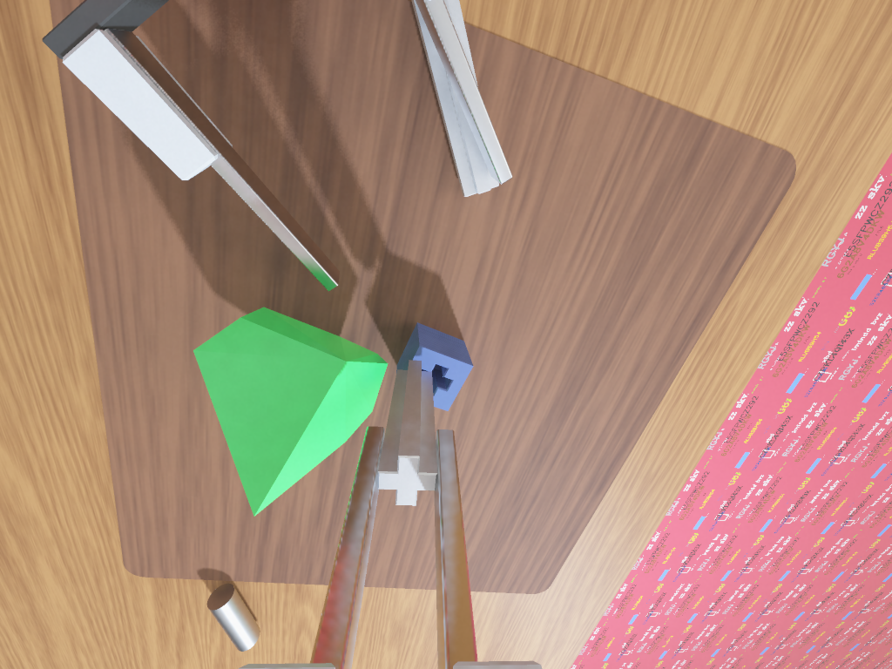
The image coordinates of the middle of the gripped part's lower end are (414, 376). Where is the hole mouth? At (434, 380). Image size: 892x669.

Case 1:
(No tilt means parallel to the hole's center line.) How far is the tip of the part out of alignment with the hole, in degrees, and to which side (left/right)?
2 degrees, right
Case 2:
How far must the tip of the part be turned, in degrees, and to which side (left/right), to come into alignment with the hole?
2 degrees, left
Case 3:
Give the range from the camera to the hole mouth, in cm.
21.0 cm
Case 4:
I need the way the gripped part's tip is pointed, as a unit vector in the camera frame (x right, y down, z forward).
[-0.06, -0.29, 0.96]
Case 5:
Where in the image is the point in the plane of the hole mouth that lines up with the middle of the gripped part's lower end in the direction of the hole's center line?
(413, 368)
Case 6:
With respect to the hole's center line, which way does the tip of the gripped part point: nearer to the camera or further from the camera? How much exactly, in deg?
8 deg further
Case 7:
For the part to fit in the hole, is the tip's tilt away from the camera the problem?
Yes
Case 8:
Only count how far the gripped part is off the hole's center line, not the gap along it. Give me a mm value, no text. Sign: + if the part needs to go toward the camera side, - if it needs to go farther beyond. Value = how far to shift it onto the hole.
-9.3
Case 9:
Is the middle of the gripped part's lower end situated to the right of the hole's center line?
No
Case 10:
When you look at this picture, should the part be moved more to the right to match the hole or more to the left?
right
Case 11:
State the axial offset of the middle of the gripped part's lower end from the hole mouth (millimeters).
7.9
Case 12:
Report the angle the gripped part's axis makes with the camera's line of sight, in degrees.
23
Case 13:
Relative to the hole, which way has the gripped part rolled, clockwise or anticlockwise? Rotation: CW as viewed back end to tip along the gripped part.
Anticlockwise
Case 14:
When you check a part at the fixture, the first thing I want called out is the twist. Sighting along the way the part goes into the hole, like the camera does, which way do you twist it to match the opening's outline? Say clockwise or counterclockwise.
clockwise
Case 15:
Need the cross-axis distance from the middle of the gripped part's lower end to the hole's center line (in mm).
14.6
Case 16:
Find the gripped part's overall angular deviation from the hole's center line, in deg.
8
